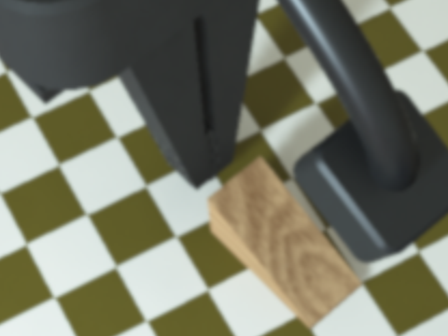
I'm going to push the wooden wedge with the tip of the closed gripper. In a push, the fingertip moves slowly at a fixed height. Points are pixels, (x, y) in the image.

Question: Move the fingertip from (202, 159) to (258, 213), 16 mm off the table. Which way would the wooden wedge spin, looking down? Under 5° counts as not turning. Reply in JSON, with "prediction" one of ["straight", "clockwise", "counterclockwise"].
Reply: {"prediction": "straight"}
